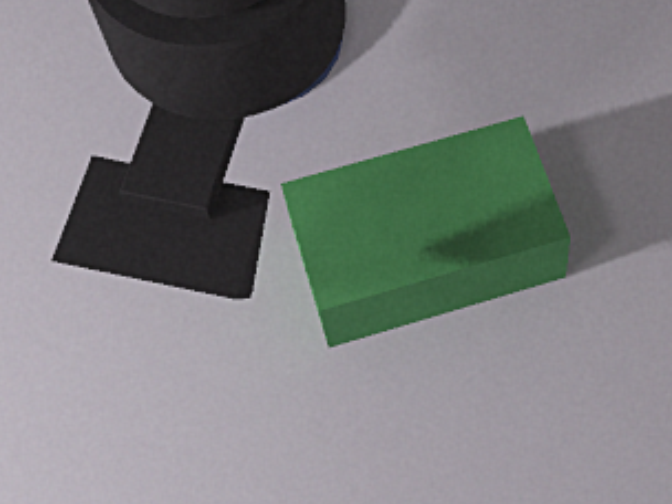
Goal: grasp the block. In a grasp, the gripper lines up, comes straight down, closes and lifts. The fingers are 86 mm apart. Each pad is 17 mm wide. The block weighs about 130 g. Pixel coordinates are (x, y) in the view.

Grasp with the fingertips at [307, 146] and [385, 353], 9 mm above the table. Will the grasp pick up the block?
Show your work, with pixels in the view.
Way in: clear.
The fingers overlap it by 24 mm from their tips.
Width at the pads: 51 mm
Once gripped, the pads press on it about 5° from head-on.
Weight: about 130 g
Center of mass: [426, 231], 28 mm horizontally from the middle of where it's gripped
The pads can hold that.
Answer: Yes
